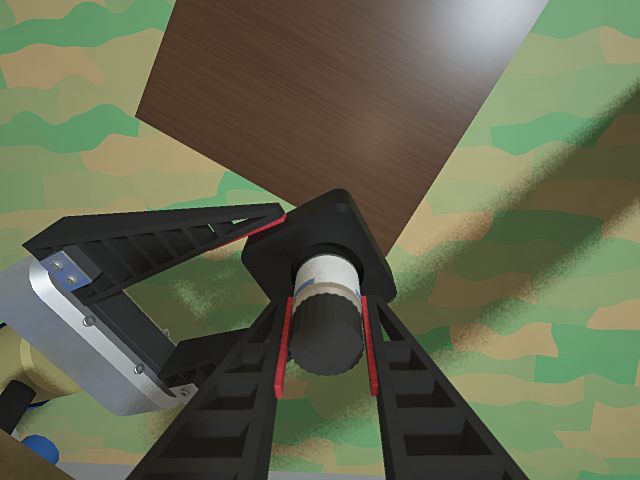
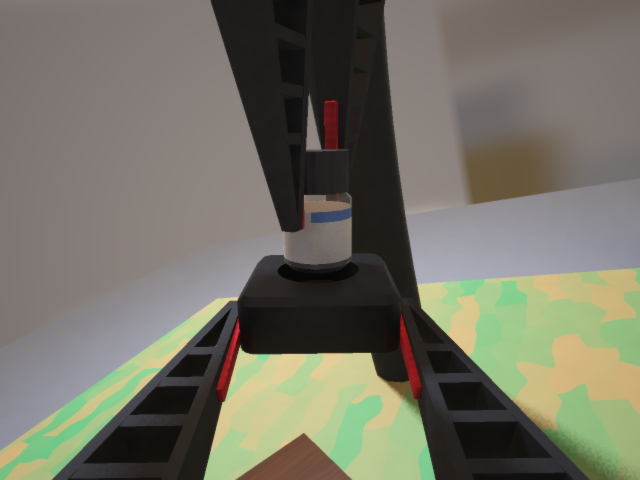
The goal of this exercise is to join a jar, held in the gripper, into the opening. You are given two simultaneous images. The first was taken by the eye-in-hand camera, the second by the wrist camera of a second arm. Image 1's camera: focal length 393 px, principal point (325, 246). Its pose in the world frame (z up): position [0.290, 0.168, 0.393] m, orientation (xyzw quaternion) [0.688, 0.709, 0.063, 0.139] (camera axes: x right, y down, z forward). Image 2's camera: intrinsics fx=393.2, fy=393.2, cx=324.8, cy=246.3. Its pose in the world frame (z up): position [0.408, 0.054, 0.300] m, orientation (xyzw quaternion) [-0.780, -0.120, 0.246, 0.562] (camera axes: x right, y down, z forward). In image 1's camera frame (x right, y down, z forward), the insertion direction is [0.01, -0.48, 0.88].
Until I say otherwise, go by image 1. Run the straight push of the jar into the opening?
Yes. It's lined up and straight, so guide it straight in.
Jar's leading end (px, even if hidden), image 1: (327, 277)
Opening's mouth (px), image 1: (327, 274)
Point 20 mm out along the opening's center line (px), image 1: (326, 309)
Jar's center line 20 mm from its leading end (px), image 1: (326, 312)
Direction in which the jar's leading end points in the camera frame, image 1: [0.01, -0.48, 0.88]
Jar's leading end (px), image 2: (318, 264)
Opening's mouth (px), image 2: (318, 269)
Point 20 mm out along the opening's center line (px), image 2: (316, 207)
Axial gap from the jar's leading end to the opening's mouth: 2 mm
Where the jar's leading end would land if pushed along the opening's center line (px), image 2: (318, 269)
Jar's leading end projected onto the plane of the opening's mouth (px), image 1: (327, 274)
